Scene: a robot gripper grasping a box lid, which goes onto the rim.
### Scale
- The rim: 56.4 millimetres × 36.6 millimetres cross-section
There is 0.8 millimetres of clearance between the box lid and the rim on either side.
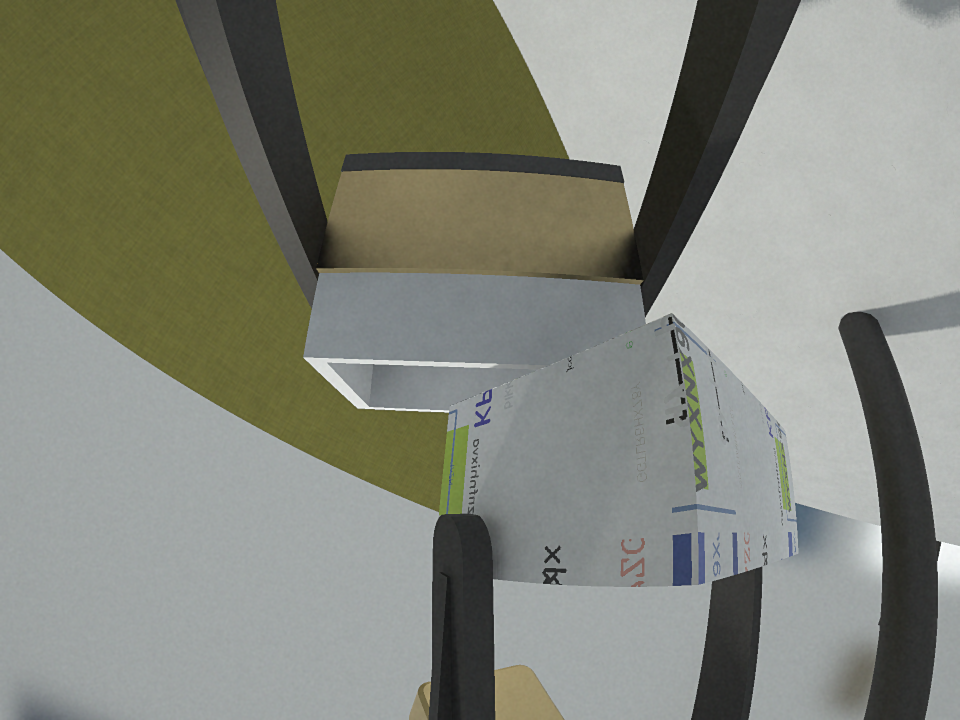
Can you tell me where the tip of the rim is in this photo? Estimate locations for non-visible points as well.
(475, 393)
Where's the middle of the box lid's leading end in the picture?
(648, 421)
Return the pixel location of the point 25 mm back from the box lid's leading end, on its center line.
(653, 558)
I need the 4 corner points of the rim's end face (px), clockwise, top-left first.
(303, 357), (651, 368), (589, 415), (357, 408)
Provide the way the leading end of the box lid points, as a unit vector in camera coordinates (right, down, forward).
[0.07, -0.89, 0.46]
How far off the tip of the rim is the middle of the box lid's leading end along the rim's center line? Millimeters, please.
6.7 mm
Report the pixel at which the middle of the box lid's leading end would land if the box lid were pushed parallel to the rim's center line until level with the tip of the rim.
(645, 386)
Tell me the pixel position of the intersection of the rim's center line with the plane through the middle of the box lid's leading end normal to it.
(475, 427)
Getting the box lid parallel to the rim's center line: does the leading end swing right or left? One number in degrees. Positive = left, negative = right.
1
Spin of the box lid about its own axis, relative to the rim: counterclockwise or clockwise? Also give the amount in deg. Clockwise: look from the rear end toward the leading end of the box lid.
Clockwise, 37°
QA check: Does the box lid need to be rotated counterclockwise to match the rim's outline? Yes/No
Yes
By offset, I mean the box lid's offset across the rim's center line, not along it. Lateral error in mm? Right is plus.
32.7 mm
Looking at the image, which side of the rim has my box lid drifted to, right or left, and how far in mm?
Right, 32.7 mm
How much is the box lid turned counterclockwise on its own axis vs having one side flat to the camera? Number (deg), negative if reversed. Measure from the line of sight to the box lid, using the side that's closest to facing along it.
28
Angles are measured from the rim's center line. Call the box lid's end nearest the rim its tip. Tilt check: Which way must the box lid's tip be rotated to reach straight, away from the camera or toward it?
The tip must be rotated 8° toward the camera.
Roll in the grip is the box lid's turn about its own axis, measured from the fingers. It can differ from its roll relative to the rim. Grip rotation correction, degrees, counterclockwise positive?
+14°
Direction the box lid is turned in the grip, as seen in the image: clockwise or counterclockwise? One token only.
clockwise
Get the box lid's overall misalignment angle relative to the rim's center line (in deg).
8°
